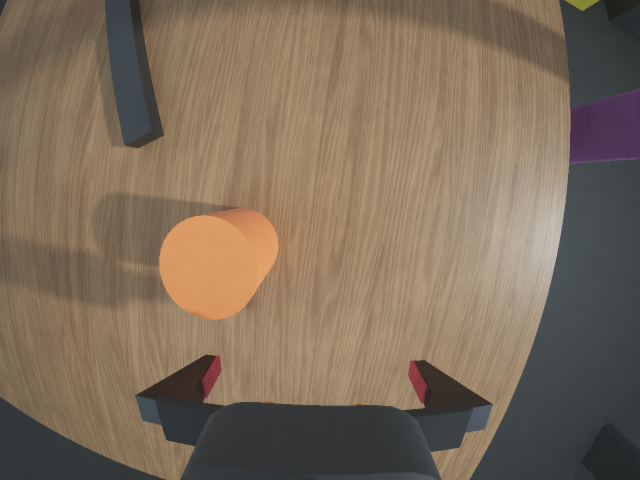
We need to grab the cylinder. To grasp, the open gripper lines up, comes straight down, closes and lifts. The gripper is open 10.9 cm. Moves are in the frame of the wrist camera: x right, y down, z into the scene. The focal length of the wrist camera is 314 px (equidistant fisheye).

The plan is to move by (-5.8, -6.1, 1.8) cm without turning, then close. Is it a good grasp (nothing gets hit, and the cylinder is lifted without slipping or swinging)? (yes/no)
yes

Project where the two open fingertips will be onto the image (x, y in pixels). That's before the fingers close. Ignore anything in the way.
(144, 255) and (308, 261)

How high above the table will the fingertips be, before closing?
5.7 cm

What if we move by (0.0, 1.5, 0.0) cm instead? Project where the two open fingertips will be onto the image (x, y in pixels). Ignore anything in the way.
(223, 385) and (406, 390)

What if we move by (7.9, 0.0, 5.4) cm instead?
(350, 338) and (483, 332)

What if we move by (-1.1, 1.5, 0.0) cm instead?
(205, 384) and (388, 391)

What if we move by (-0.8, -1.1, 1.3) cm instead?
(214, 338) and (392, 344)

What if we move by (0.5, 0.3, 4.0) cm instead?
(244, 346) and (399, 349)

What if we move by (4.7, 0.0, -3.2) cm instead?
(297, 392) and (505, 379)

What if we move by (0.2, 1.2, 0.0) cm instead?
(226, 382) and (410, 386)

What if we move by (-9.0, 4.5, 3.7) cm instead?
(136, 385) and (266, 404)
